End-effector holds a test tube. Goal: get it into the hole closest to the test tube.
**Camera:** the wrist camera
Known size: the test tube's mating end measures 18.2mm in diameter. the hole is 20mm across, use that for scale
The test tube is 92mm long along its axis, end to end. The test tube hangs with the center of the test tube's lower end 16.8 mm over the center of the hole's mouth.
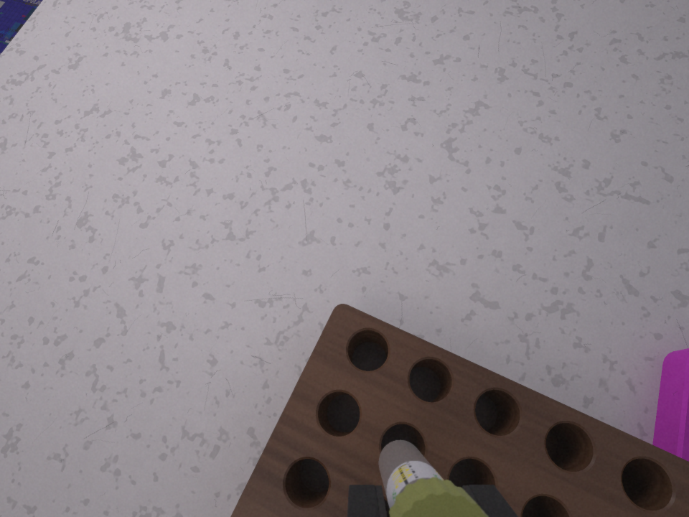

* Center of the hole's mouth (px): (403, 447)
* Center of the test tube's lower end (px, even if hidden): (400, 463)
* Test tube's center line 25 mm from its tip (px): (407, 477)
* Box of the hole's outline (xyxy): [381, 424, 425, 471]
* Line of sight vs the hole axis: 5°
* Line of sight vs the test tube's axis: 12°
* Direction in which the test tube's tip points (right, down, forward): [0.03, 0.26, 0.97]
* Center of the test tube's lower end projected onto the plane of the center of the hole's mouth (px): (398, 458)

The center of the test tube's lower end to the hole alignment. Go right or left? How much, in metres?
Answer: 0.002 m right

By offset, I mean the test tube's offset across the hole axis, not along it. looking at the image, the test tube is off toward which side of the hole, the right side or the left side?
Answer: the left side

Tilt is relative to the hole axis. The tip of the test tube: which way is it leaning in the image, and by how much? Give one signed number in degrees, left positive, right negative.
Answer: 3°

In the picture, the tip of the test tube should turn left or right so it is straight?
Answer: right

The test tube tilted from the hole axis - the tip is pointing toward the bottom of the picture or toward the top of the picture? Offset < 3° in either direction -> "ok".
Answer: Up

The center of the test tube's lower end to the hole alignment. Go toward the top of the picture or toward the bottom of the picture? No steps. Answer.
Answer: Up

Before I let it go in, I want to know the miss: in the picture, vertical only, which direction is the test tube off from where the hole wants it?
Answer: Down
